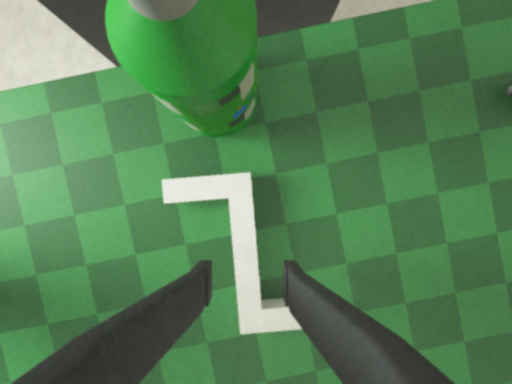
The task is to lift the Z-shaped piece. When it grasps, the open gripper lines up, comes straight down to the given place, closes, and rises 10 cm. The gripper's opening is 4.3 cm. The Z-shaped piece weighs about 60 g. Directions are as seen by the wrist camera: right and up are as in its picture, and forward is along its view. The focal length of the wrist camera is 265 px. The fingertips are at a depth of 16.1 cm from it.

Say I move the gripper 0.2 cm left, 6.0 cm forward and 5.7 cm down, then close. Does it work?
No.

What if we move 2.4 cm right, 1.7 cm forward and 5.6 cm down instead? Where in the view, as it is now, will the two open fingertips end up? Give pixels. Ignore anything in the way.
[251, 353] and [315, 353]

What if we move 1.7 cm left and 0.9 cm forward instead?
[188, 273] and [255, 273]

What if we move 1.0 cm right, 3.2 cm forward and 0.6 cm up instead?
[233, 255] and [292, 255]

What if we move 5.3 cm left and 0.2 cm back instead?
[122, 279] and [194, 279]
